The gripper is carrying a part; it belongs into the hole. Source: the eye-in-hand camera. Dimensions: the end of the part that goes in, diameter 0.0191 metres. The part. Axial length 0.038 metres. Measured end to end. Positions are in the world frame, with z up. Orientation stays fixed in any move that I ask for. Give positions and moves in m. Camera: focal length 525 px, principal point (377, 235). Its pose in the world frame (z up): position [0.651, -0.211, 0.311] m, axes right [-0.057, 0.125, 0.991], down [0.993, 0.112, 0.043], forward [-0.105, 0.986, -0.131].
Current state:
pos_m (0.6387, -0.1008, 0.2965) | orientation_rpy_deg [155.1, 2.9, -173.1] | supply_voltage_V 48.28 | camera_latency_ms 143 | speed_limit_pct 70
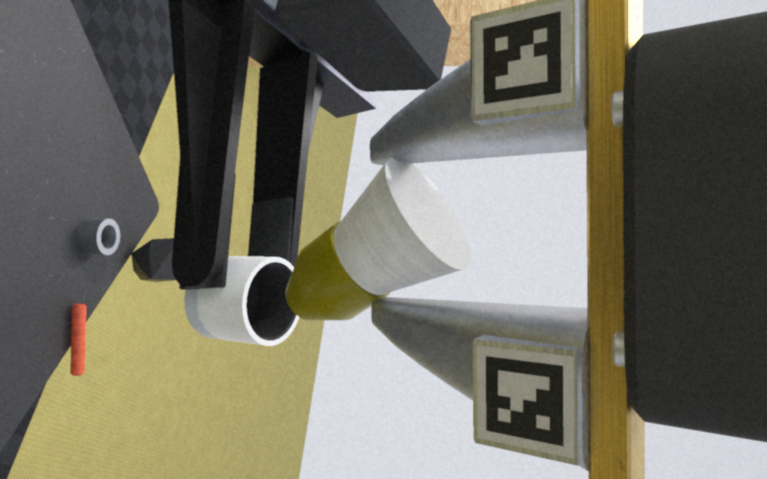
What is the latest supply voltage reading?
48.28 V
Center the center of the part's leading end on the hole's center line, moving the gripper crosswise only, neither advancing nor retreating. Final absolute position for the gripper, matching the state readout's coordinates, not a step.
(0.6400, -0.0803, 0.3052)
